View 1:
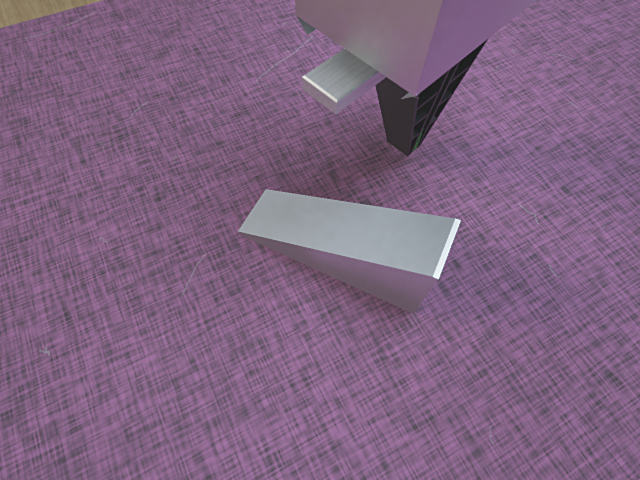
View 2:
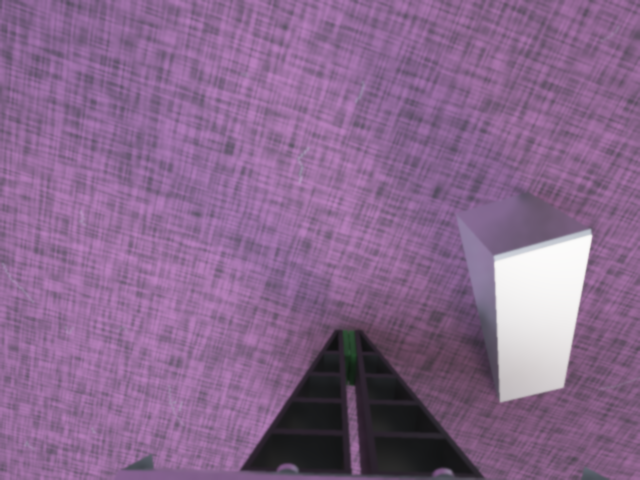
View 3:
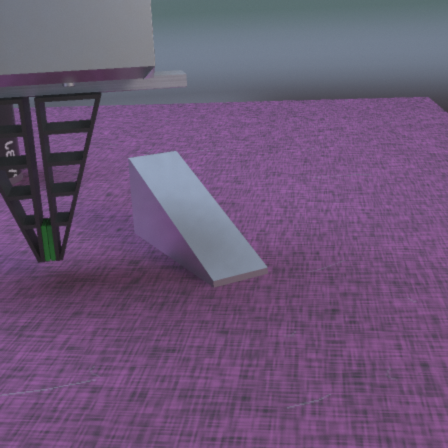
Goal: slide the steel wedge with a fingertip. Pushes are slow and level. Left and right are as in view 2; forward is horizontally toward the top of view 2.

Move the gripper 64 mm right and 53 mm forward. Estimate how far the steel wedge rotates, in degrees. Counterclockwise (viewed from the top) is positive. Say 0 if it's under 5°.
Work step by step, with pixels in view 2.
The push goes from [347, 344] to [533, 221].
In view 2, it goes mostly right.
The center of mass is at [520, 293]. Projected to the push's height, it's at [516, 288].
The push's line passes above the center of mass.
Pushing right, above the center of mass, turns it clockwise.
Answer: -42

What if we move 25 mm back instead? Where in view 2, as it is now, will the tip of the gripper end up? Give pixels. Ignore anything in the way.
[346, 395]
